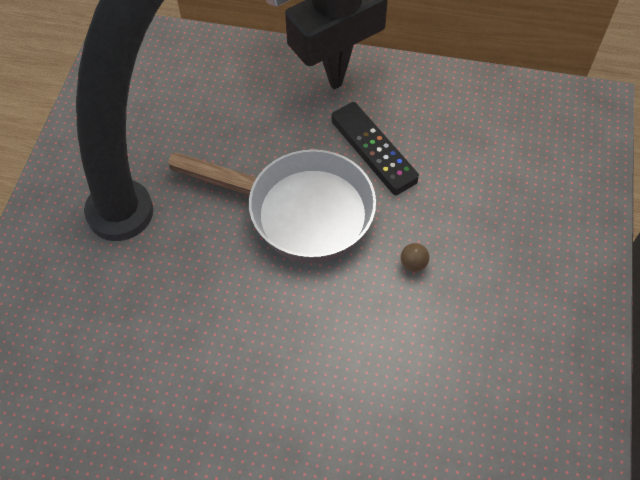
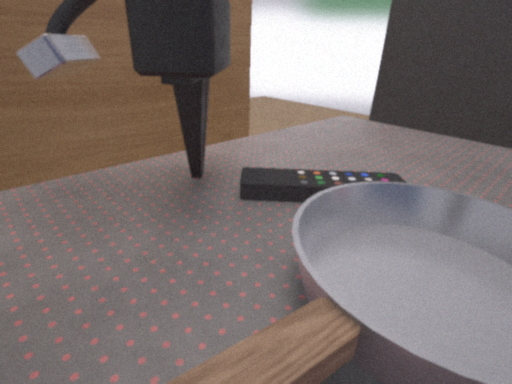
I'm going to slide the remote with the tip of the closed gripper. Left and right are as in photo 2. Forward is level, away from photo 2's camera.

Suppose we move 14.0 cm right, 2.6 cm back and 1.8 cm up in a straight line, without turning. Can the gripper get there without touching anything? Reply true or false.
false
